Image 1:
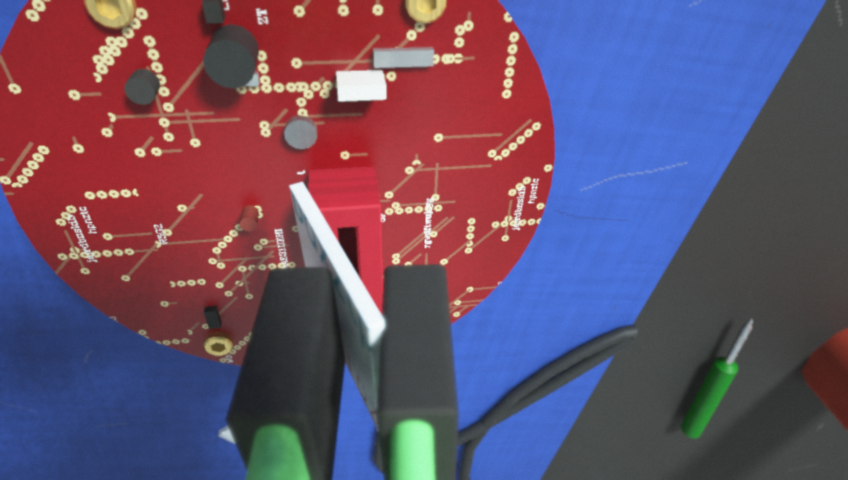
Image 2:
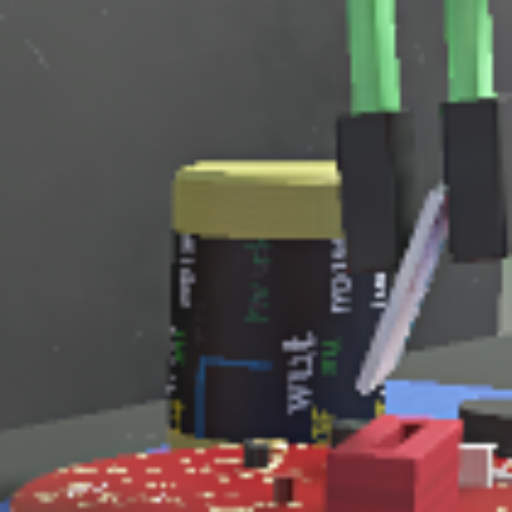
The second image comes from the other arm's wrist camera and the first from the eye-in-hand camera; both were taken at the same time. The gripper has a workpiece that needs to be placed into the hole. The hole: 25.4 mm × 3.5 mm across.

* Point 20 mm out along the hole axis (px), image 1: (356, 357)
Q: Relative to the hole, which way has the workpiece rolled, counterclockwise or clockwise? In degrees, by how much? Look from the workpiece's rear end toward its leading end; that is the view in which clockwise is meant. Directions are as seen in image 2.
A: 2° counterclockwise
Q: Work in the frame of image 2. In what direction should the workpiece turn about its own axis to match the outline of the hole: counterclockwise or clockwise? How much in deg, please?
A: 2° clockwise
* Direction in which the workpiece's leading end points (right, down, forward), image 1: [-0.46, -0.59, 0.66]
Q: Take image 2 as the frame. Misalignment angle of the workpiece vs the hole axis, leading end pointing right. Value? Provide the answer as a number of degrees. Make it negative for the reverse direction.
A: -17
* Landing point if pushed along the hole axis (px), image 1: (306, 219)
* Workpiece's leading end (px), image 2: (376, 378)
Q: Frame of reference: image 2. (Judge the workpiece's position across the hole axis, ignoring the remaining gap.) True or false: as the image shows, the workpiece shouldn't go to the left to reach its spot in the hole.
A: True
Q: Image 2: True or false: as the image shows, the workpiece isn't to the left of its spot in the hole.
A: False
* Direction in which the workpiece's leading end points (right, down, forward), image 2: [-0.28, 0.88, 0.39]
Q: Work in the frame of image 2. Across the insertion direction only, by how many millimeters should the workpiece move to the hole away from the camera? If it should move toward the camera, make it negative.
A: -16.5 mm
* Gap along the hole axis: 6.0 mm
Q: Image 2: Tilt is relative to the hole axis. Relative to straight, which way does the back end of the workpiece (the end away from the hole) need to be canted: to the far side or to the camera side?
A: Far side
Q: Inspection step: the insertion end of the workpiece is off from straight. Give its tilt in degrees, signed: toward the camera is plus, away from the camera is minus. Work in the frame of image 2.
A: -6°
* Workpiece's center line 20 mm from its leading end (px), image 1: (348, 320)
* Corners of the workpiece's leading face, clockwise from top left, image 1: (289, 184), (302, 181), (320, 286), (309, 290)
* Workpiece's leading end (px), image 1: (306, 240)
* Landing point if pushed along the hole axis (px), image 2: (374, 415)
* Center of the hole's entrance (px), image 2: (397, 435)
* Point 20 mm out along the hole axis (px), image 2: (404, 301)
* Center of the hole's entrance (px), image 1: (350, 279)
